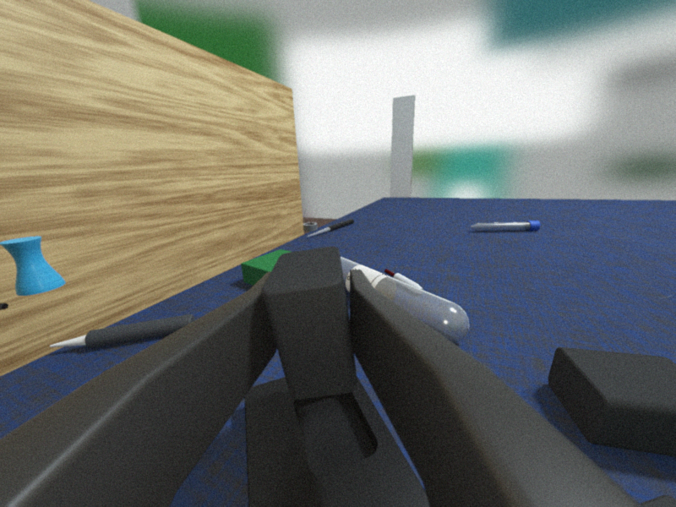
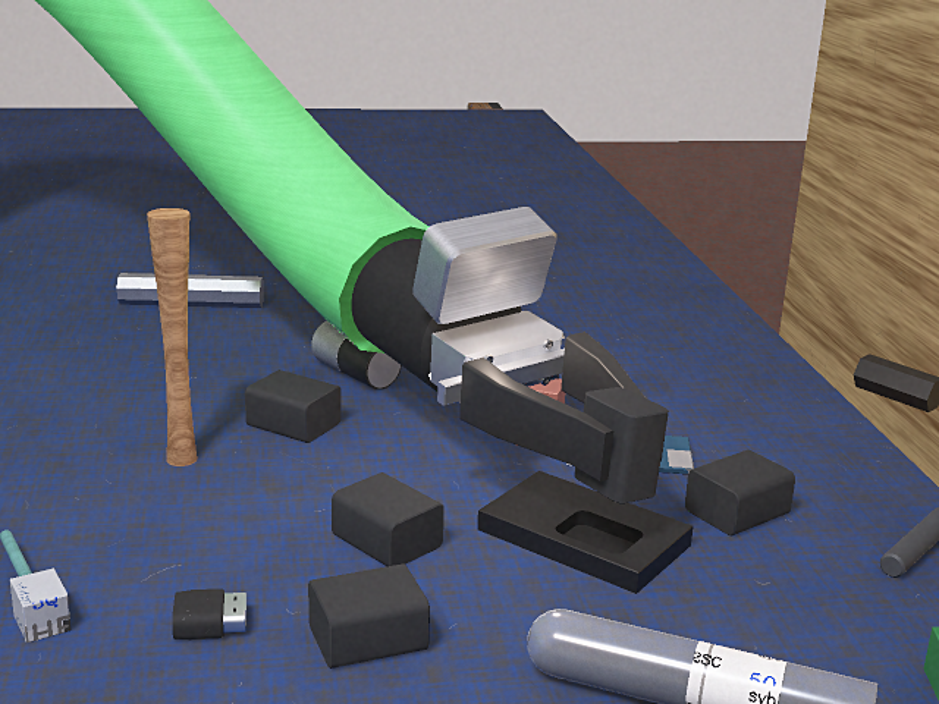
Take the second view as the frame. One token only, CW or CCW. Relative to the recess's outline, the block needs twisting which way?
CCW

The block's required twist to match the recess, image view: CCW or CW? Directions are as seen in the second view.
CCW

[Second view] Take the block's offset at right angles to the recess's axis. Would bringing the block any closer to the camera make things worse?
Yes

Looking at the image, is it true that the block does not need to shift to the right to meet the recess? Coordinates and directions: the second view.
Yes

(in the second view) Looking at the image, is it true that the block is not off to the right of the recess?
No

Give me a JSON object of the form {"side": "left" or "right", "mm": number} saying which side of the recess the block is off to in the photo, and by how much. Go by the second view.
{"side": "right", "mm": 4.5}

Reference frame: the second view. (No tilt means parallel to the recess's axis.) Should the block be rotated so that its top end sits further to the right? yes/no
no

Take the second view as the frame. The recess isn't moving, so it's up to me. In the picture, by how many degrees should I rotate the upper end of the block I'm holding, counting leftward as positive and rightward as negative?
3°

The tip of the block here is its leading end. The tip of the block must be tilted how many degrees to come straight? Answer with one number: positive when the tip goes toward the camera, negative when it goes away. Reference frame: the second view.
-5°

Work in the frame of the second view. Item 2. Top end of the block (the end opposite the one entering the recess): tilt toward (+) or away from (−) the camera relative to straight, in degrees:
-5°

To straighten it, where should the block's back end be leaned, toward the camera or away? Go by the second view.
It should be leaned toward the camera.
